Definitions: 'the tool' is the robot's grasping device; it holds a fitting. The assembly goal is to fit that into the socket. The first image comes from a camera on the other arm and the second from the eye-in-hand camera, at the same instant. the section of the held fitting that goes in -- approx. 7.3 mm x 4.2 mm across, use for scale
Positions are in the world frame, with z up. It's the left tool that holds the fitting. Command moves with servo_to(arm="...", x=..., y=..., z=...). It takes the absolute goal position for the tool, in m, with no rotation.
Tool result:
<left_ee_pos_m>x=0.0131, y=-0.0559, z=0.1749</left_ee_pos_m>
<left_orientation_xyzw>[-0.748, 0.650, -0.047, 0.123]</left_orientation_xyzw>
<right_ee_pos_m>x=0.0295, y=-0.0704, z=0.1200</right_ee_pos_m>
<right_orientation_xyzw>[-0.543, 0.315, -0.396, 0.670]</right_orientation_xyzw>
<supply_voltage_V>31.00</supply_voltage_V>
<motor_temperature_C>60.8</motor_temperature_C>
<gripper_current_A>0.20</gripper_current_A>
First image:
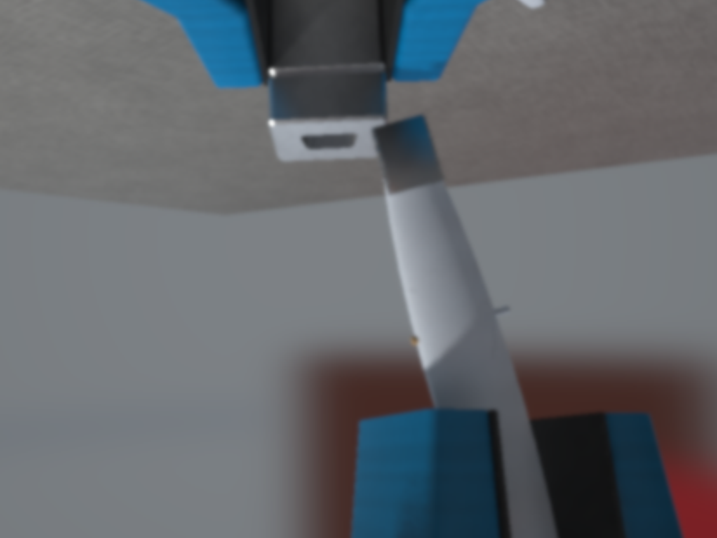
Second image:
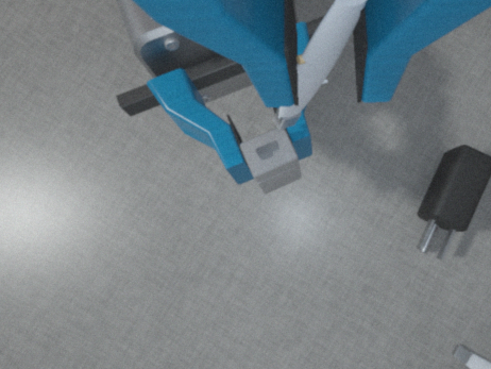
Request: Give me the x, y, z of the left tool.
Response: x=0.0131, y=-0.0559, z=0.1749
